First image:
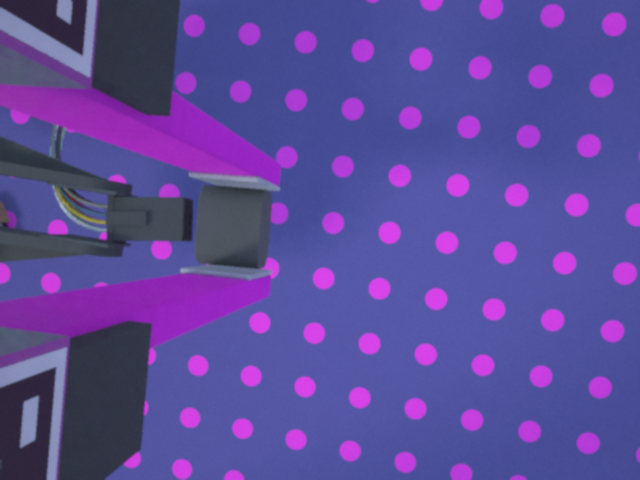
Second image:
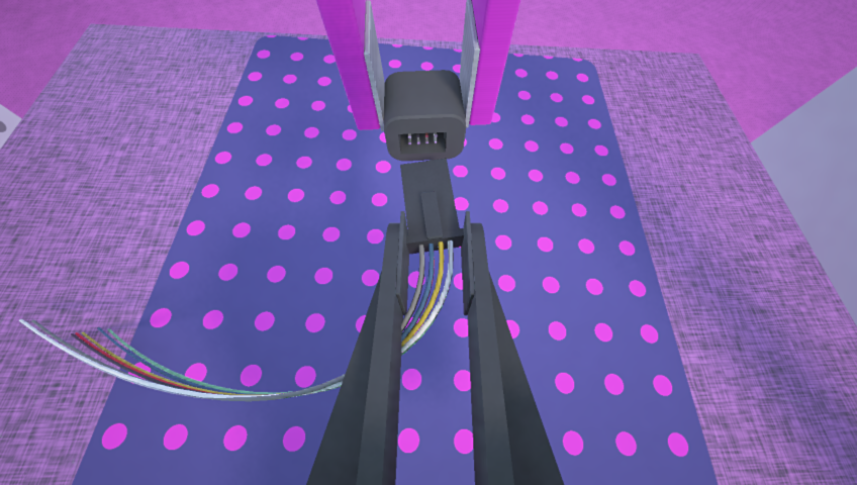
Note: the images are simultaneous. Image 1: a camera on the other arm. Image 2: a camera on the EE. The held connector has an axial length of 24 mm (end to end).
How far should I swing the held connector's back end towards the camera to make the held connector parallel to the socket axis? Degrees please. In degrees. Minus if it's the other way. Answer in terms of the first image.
3.5

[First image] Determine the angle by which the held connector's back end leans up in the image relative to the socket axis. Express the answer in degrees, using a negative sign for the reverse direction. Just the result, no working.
-4.5

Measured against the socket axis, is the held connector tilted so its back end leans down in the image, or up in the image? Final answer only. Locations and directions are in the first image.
down

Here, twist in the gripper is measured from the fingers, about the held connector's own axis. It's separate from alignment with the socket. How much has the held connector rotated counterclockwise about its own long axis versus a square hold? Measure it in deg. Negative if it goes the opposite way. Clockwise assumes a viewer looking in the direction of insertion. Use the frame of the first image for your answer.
1.8

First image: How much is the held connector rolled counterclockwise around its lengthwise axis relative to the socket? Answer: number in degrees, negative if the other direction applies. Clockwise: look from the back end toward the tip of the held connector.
2.2

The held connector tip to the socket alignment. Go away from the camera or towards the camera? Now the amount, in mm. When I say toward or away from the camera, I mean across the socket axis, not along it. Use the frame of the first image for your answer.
3.2 mm towards

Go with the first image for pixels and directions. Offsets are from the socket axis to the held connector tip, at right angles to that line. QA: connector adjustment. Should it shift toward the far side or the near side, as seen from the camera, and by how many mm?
Near side, 3.2 mm

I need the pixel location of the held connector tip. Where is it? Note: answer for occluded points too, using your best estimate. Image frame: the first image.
(188, 219)

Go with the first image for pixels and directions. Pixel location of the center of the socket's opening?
(206, 221)

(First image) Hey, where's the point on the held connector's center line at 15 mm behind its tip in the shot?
(141, 219)

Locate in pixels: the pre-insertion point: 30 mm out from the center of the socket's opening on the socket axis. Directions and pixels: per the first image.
(107, 212)

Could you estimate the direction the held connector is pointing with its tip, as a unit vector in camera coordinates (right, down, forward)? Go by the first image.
[0.99, 0.01, -0.13]

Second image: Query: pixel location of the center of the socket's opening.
(422, 143)

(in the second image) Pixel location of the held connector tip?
(424, 168)

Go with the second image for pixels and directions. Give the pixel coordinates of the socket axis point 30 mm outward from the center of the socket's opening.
(428, 236)

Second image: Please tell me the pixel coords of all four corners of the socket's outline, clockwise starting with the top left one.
(398, 134), (446, 132), (445, 152), (400, 154)

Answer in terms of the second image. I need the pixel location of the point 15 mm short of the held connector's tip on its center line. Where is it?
(431, 214)

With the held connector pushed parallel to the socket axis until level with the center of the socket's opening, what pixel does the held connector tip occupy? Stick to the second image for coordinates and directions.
(423, 151)

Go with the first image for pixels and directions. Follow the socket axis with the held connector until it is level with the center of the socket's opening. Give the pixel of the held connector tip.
(209, 221)

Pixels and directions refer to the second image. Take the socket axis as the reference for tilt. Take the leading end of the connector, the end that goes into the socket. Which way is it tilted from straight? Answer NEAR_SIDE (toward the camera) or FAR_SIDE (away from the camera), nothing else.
NEAR_SIDE

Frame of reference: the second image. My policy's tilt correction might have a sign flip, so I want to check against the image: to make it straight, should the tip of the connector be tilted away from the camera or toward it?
The tip should be tilted away from the camera.
